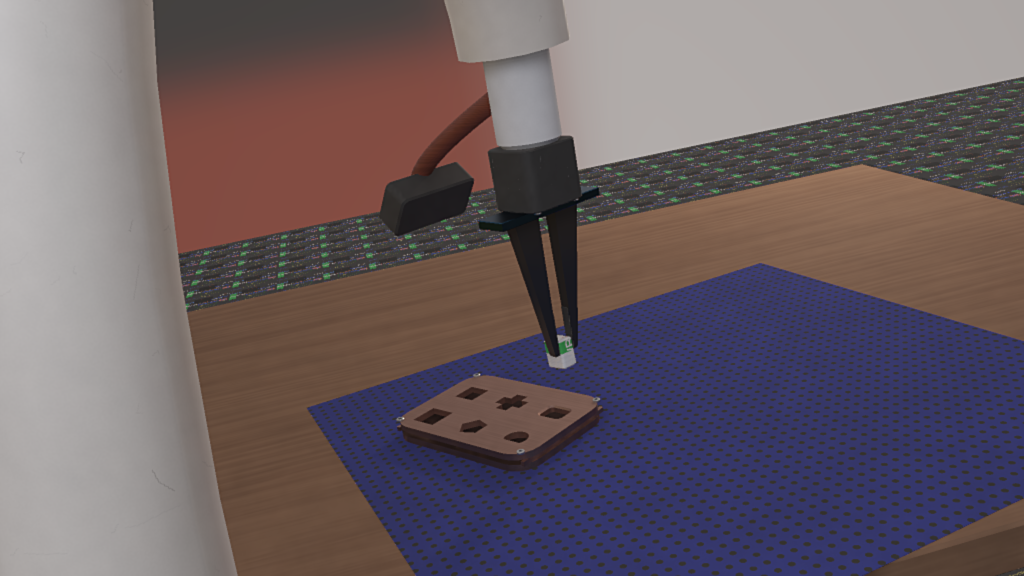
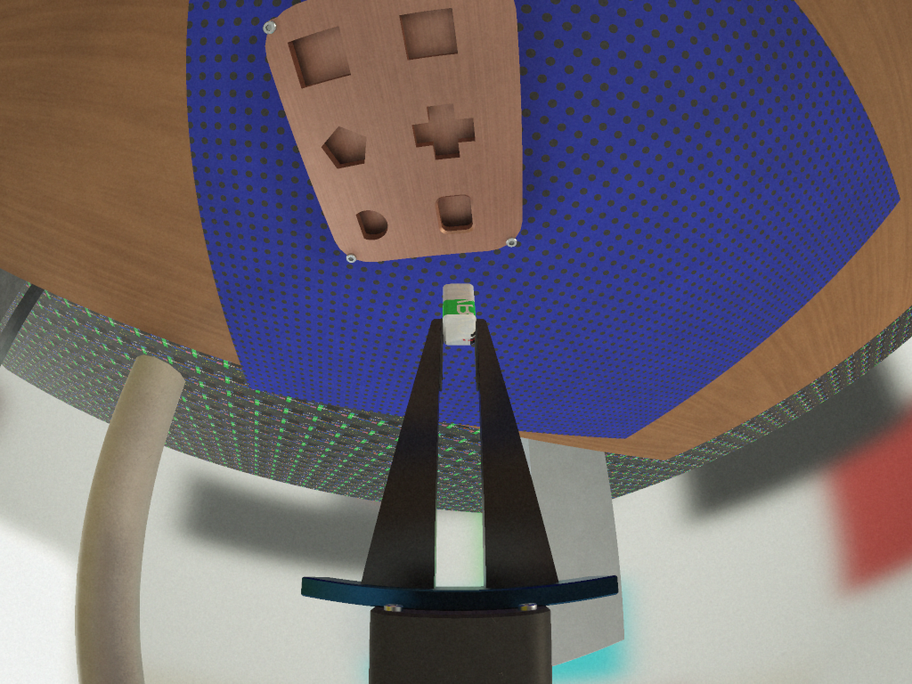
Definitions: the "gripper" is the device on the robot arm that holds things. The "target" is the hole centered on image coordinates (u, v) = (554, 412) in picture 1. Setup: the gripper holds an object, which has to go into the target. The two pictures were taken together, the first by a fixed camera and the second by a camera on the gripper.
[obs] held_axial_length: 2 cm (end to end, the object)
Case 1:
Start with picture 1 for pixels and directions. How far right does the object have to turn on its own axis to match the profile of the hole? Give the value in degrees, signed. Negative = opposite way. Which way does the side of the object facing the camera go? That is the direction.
6
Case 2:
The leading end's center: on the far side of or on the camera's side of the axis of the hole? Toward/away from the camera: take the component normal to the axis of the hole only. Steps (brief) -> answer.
Picture 1: leading end at (563, 365), hole at (554, 412)
Picture 2: leading end at (458, 297), hole at (455, 215)
Let g be the gap along the axis, d the offset away from picture 1's camera, and s the offset to the right in picture 1
s ≈ 11.3 mm
In picture 1 it looks 30.7 mm out along the axis: 0.91 g + 0.42 d = 30.7
In picture 2 it looks 35.0 mm out along the axis: 0.55 g - 0.64 d + 0.54 s = 35.0
Solving: g = 39.1 mm, d = -11.6 mm
=> Camera's side
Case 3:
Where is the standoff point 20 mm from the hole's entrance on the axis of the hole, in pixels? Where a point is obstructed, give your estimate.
(550, 386)
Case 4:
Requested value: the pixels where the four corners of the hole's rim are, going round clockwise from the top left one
(537, 414), (551, 405), (571, 409), (558, 418)
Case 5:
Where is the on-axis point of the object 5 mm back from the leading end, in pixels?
(561, 358)
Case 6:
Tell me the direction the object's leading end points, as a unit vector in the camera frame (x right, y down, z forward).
[0.22, 0.95, 0.21]
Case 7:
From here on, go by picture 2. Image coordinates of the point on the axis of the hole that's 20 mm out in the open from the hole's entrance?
(455, 240)
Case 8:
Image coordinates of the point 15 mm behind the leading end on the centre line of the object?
(458, 322)
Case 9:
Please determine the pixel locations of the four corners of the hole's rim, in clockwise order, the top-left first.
(436, 199), (469, 196), (473, 230), (442, 233)
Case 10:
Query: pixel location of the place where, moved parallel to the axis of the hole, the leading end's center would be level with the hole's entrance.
(457, 241)
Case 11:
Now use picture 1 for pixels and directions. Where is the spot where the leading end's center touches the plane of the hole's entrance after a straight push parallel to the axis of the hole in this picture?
(571, 416)
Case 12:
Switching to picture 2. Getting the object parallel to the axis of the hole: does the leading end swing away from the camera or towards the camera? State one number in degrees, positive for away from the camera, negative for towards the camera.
-6
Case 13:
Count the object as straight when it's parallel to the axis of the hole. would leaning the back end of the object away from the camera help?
yes
